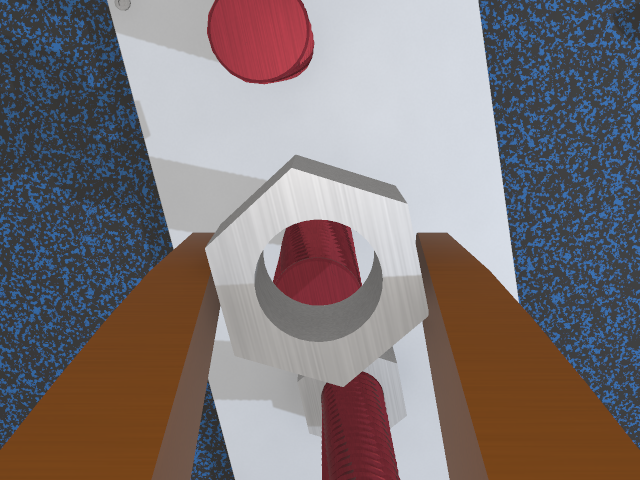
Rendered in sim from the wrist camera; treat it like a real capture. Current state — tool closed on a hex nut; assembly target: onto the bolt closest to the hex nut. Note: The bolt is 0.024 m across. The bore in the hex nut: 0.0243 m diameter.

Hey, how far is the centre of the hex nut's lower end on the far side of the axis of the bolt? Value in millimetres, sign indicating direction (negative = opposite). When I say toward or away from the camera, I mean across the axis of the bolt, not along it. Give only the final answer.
-17.5

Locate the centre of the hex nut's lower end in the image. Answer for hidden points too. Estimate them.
(318, 253)

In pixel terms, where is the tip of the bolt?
(317, 302)

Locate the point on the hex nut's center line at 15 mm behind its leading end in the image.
(318, 273)

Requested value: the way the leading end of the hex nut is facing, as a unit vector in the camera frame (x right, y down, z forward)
[0.00, -0.25, 0.97]

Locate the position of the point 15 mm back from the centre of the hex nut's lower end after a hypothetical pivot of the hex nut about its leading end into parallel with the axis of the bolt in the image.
(318, 273)

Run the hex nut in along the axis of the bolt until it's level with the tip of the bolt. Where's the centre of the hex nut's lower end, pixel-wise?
(318, 235)
